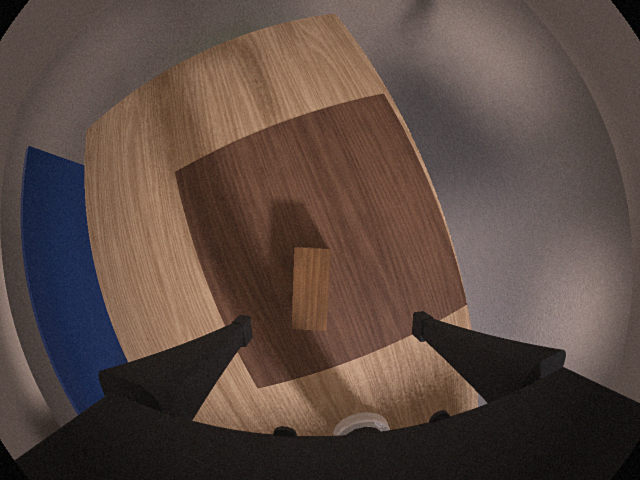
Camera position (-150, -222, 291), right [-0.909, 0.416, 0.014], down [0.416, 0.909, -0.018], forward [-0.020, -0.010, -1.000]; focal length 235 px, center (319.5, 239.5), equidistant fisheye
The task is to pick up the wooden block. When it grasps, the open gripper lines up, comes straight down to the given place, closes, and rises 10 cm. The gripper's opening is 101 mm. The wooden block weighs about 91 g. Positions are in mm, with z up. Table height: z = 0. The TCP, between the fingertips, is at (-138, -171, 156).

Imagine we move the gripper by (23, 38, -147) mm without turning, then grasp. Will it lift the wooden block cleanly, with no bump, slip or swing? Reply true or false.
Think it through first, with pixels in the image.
Open fingertips: (280, 320) and (360, 319)
Their height above the table: 8 mm
Way in: clear.
The fingers overlap it by 36 mm from their tips.
Width at the pads: 37 mm
Once gripped, the pads press on it head-on.
Weight: about 91 g
Center of mass: (311, 286), 44 mm horizontally from the middle of where it's gripped
The pads can hold that.
Answer: true

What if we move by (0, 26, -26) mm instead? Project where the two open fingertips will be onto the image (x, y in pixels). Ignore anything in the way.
(277, 345) and (409, 339)

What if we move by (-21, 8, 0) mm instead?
(287, 327) and (442, 318)

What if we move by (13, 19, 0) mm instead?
(249, 358) and (403, 355)

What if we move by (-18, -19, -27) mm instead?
(272, 282) and (411, 279)

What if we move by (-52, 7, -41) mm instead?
(329, 291) and (447, 285)

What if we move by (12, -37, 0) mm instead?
(210, 281) and (374, 282)

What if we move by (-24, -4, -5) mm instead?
(284, 306) and (437, 299)

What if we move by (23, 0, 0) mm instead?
(222, 338) and (380, 340)
